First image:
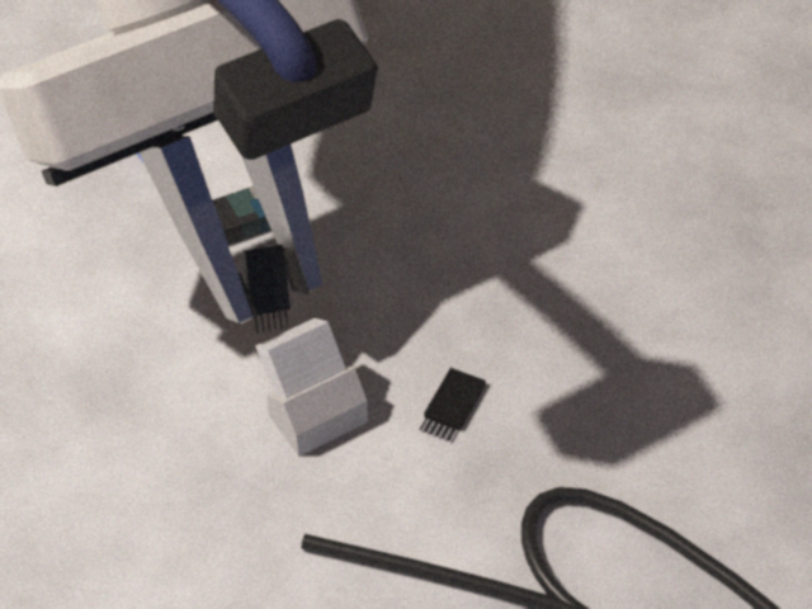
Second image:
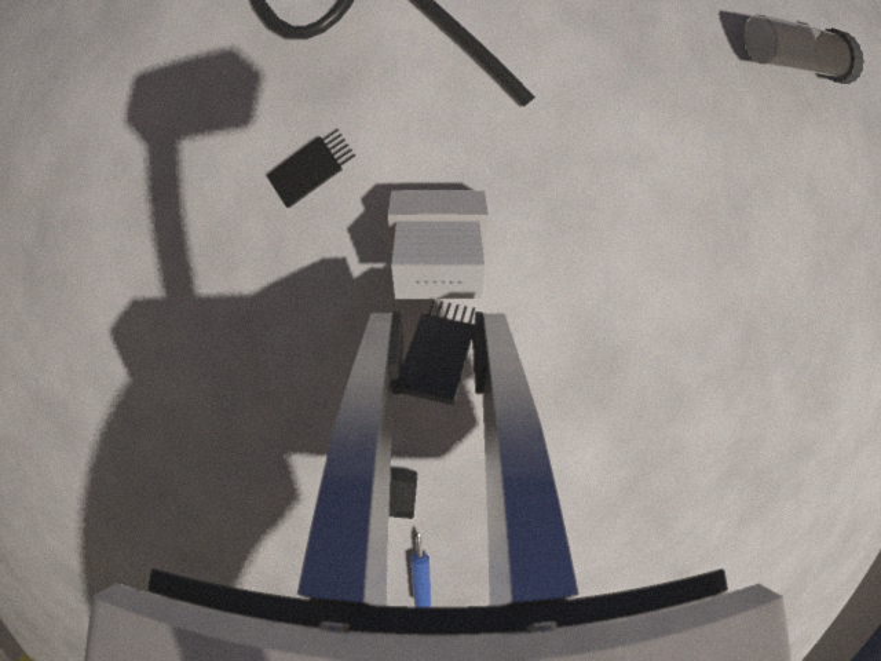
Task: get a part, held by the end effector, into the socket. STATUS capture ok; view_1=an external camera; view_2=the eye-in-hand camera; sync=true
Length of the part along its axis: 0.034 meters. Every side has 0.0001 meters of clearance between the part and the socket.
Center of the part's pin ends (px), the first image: [272, 330]
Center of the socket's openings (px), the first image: [291, 333]
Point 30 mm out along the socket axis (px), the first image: [264, 264]
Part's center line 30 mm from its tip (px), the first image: [263, 256]
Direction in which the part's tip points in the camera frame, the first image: [0.11, 0.98, 0.16]
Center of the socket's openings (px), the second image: [438, 282]
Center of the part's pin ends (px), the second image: [453, 304]
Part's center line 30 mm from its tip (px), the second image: [428, 384]
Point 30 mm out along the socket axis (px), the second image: [438, 365]
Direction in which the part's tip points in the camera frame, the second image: [0.25, -0.76, 0.60]
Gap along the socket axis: 2.9 mm
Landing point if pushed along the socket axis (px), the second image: [453, 297]
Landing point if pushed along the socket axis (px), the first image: [275, 337]
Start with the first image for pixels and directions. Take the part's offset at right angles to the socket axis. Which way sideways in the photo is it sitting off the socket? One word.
left
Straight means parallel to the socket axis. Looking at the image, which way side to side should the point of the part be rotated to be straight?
Right
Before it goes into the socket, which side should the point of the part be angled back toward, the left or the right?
It should be angled back toward the right.
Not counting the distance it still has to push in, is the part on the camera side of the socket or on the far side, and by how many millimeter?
On the far side, 5.1 mm.
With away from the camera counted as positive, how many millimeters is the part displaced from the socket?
5.1 mm
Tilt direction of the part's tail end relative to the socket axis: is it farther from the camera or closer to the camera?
Farther
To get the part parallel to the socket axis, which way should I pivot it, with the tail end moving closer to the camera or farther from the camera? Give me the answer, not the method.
Closer
